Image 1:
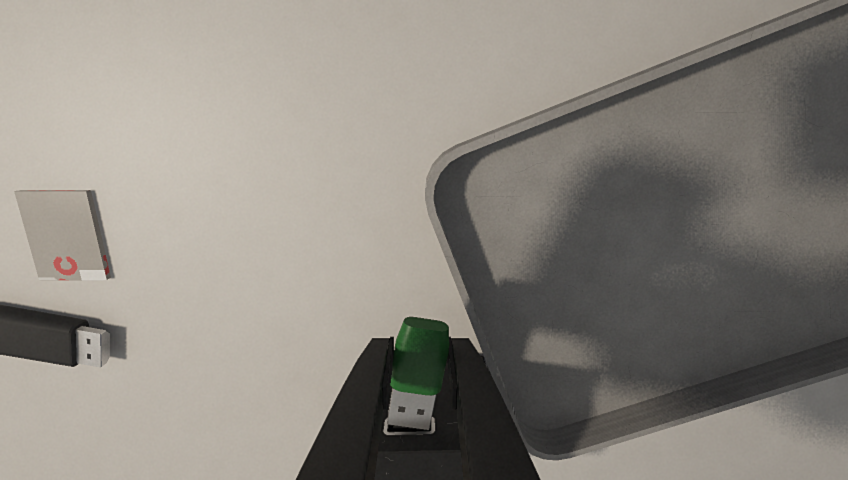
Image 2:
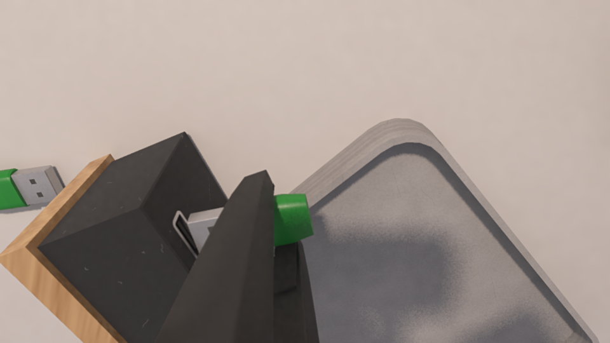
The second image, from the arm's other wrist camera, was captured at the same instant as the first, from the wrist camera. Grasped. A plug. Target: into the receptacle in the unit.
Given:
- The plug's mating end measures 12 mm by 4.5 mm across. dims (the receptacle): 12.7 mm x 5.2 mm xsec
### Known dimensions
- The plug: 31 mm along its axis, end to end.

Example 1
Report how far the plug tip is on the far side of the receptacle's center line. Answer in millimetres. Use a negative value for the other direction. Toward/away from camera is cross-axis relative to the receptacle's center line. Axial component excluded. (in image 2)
-1.4

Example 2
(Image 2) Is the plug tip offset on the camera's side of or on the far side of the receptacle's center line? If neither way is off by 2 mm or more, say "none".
none

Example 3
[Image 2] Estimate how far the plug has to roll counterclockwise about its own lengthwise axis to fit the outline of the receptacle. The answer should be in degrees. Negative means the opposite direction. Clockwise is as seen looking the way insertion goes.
0.1

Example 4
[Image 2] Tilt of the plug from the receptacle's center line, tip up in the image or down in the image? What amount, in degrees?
9.3° up

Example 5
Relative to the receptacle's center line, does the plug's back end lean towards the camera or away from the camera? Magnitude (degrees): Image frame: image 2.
5.6° away

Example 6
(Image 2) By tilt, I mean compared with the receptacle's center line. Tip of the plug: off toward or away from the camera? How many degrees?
Toward, 5.6°
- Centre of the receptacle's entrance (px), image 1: (409, 425)
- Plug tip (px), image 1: (408, 422)
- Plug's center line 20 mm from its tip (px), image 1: (419, 360)
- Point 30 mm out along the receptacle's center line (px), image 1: (405, 332)
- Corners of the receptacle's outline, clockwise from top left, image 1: (388, 419), (431, 418), (431, 431), (386, 432)
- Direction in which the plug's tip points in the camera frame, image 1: [-0.16, 0.95, 0.27]
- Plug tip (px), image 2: (195, 236)
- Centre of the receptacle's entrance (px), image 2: (189, 236)
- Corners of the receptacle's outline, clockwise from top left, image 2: (179, 213), (202, 246), (198, 259), (174, 224)
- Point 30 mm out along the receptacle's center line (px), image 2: (290, 198)
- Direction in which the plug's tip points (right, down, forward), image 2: [-0.98, 0.19, 0.05]
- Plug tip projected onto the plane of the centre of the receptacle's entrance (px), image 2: (187, 239)
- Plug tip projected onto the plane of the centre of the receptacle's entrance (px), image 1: (408, 429)

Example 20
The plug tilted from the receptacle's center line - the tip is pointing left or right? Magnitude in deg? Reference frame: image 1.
10.8° left

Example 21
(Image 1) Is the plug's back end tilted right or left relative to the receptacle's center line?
Right
